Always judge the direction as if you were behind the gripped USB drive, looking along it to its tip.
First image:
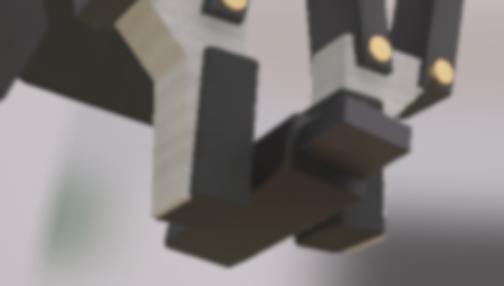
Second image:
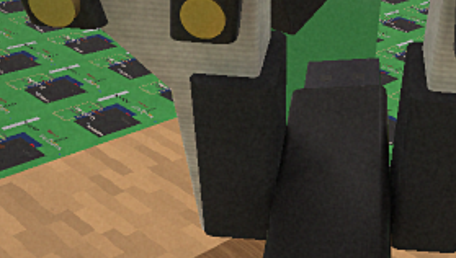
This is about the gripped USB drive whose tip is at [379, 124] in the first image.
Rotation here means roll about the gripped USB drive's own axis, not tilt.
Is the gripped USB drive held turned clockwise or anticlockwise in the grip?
Anticlockwise
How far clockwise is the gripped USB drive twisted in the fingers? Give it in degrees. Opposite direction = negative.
-9
